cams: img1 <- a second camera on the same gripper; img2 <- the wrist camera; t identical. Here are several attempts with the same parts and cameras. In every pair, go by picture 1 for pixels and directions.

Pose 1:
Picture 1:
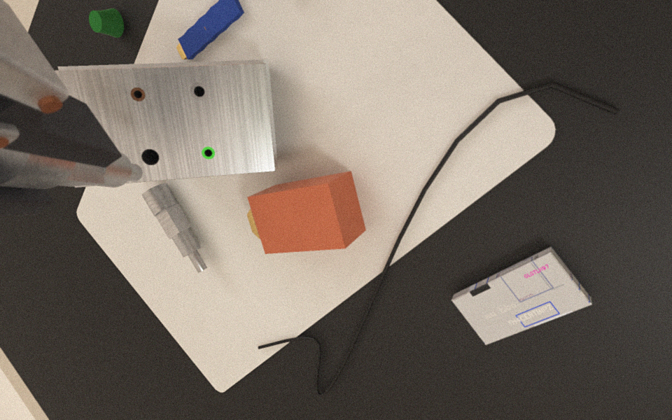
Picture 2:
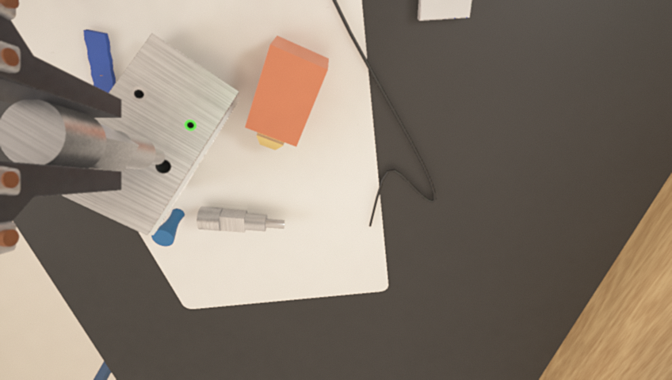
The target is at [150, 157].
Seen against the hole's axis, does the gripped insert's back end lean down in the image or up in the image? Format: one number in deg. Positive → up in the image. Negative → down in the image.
19
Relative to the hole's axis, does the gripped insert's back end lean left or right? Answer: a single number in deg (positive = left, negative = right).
10
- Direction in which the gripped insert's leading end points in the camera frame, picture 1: [0.00, 0.00, 1.00]

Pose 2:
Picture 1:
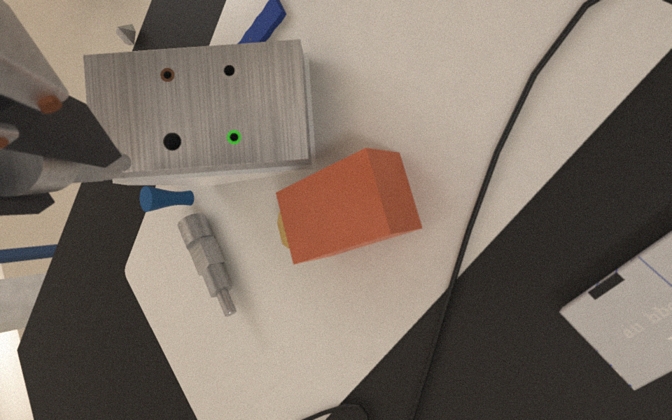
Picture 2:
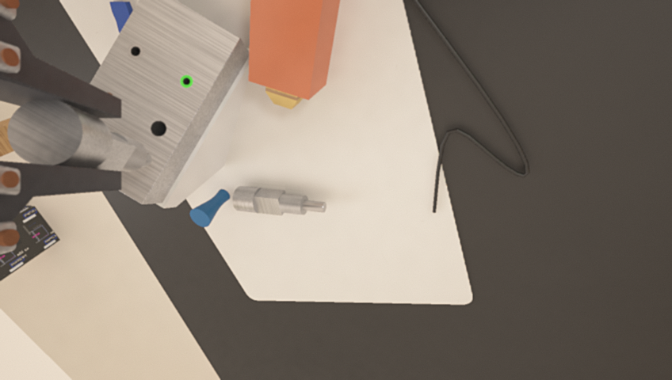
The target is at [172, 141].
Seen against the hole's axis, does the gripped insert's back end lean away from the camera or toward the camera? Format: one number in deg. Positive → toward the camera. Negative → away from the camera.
7
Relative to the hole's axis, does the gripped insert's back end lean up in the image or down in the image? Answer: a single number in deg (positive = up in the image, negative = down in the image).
-4
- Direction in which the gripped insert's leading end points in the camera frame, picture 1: [-0.10, -0.11, 0.99]

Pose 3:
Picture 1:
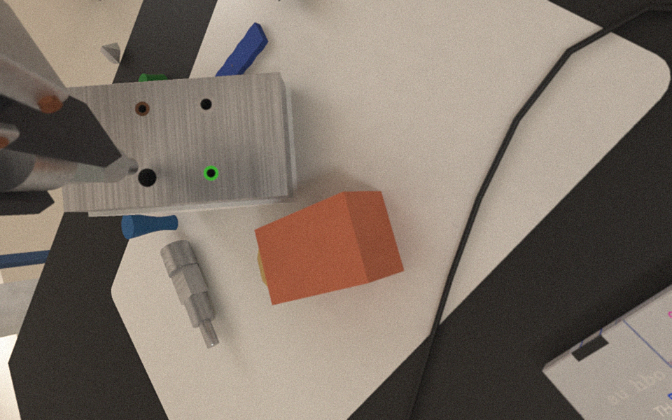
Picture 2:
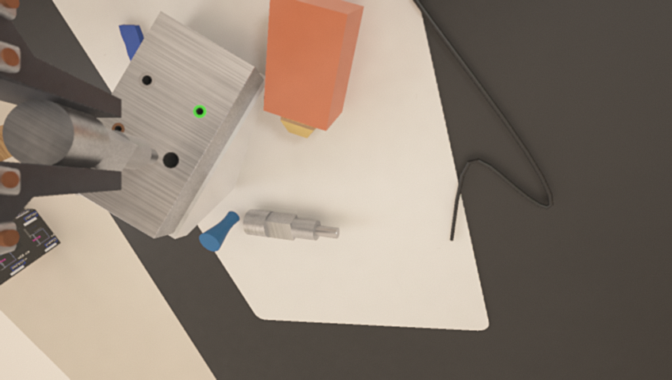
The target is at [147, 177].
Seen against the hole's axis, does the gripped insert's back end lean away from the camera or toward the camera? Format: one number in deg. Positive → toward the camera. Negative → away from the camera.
3
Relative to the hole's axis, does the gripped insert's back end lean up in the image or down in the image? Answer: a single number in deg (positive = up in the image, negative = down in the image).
-3
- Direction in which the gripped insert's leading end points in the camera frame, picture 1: [-0.04, -0.06, 1.00]
